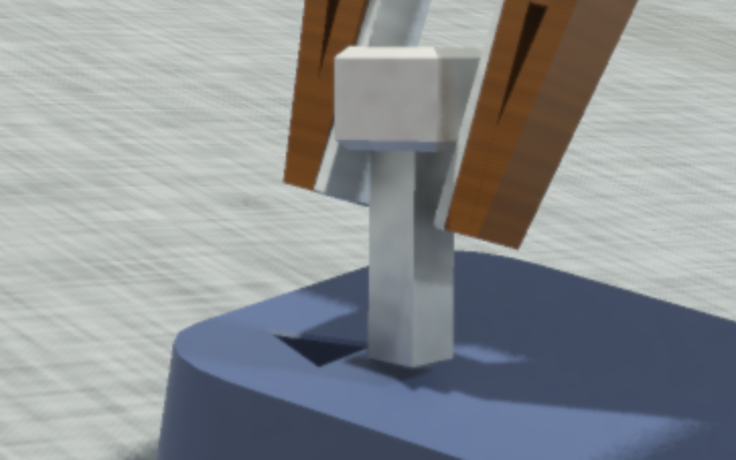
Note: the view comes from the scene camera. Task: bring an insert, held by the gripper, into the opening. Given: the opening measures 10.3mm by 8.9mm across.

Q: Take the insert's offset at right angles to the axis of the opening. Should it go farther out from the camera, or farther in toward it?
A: Farther out from the camera, 4.8 mm.
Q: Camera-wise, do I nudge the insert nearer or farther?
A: farther
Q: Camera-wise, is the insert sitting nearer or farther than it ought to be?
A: nearer
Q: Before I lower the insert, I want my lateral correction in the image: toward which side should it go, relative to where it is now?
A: The left.
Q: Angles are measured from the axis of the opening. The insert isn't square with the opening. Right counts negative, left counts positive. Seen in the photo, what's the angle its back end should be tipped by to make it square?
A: -9°
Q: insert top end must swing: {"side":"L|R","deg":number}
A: {"side":"R","deg":9}
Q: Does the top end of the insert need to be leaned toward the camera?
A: Yes
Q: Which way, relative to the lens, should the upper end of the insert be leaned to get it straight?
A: Toward the lens
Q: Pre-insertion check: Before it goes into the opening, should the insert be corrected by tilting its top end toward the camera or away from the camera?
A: Its top end should be tilted 11° toward the camera.
